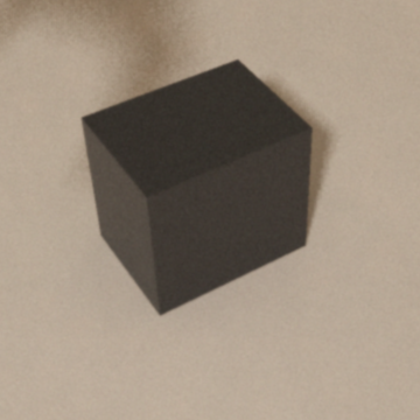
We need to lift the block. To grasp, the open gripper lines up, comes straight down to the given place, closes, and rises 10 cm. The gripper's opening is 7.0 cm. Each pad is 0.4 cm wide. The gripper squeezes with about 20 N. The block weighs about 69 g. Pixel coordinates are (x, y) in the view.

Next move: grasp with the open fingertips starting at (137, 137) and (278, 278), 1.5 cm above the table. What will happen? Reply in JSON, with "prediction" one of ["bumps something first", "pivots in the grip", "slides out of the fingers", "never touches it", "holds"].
{"prediction": "holds"}
